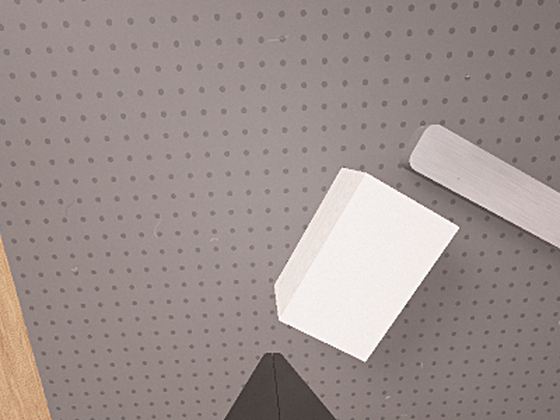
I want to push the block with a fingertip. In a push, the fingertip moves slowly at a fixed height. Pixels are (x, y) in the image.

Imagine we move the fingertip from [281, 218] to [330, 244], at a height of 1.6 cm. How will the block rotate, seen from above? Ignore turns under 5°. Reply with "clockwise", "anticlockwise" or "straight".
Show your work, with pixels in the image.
In the image, it goes mostly right.
The center of mass is at [353, 260]. Projected to the push's height, it's at [349, 256].
The push's line passes through the center of mass.
Pushing right, through the center of mass, slides it with almost no turn.
Answer: straight
